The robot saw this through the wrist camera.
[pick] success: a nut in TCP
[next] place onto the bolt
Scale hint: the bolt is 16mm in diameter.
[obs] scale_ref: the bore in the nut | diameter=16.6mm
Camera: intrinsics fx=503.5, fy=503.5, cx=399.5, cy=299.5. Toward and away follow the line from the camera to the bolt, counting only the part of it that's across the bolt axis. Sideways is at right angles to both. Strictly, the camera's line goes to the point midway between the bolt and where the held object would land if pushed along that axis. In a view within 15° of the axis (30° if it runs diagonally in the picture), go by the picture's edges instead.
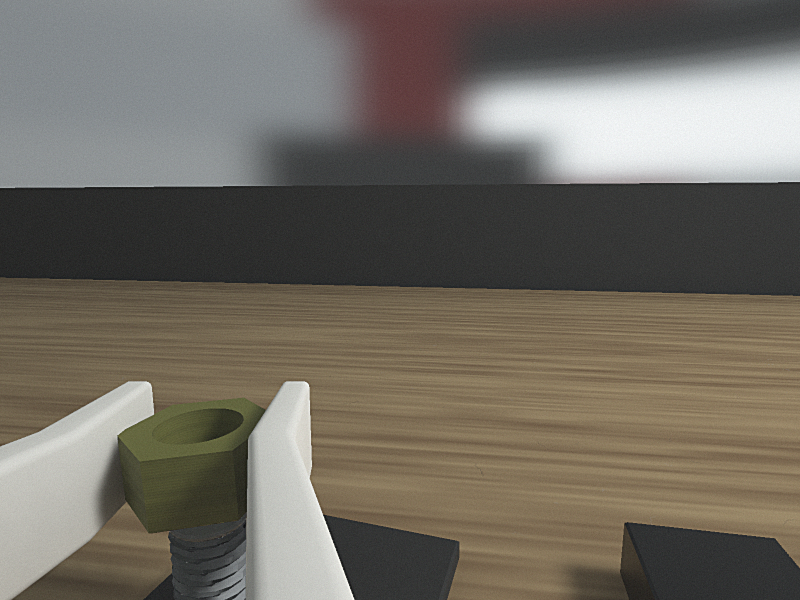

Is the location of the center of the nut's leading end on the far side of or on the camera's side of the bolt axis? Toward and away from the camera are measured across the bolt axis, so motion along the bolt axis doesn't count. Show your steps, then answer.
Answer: Leading end at (205, 489), bolt at (209, 513)
Gap along the axis ≈ 5.8 mm
Pushed straight on, it lands at (207, 515)
Its miss has a component of 2.1 px towards the camera
Scale that way ≈ 2.73 px/mm
Offset = 2.1 / 2.73 = 0.8 mm
Answer: Camera's side
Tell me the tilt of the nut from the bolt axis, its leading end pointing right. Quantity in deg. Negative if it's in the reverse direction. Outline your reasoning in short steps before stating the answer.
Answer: Leading end at (205, 489)
10 mm back along its center line: (201, 442)
If it were straight, that would be at (202, 442)
The difference has a component of 1.3 px left
At about 5.56 px/mm, that's 1.3 / 5.56 = 0.2 mm
Its tail end leans asin(0.2 / 10) = 1° that way, so its leading end points right
Answer: 1
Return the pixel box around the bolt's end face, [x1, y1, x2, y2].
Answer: [170, 493, 246, 535]
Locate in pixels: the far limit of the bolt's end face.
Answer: (208, 494)
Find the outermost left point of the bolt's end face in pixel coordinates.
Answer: (170, 521)
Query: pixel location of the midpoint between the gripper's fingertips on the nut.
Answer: (219, 426)
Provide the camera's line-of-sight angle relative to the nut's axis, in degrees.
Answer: 62°
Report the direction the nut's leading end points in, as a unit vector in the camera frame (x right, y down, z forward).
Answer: [0.02, 0.98, 0.18]
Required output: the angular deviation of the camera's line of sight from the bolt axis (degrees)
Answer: 59°
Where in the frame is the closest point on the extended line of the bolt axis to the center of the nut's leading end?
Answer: (207, 486)
